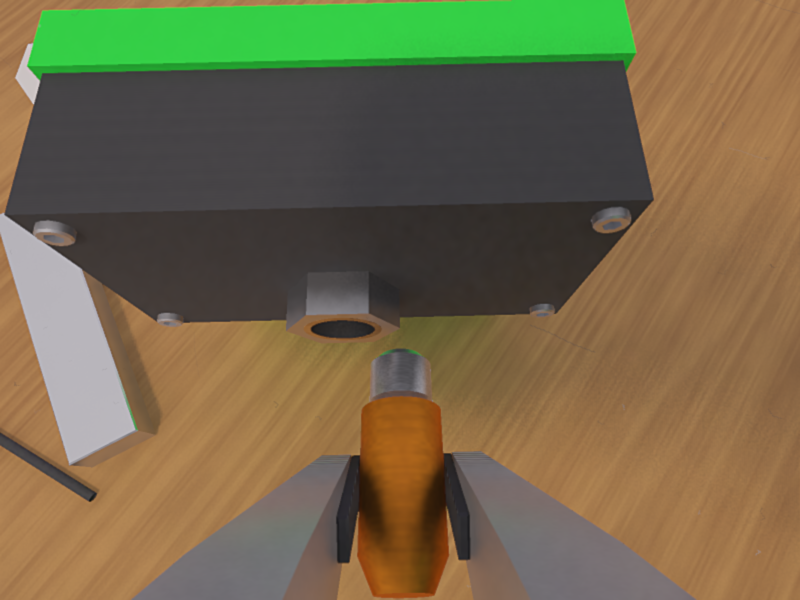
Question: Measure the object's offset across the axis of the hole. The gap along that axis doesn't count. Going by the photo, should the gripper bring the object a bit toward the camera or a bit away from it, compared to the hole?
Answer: A bit toward the camera, 10.1 mm.

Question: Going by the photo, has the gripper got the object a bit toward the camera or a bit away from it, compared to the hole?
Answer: A bit away from the camera, 10.1 mm.

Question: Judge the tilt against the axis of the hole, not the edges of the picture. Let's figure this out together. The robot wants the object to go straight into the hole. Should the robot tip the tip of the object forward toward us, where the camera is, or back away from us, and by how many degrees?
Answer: Forward toward us, 13 degrees.

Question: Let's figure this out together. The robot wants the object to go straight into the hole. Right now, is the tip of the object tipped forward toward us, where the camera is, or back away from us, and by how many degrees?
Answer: Back away from us, 13 degrees.

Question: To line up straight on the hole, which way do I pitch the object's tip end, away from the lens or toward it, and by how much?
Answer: Toward the lens, 13°

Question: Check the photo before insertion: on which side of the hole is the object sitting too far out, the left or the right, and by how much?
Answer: The right, 13.7 mm
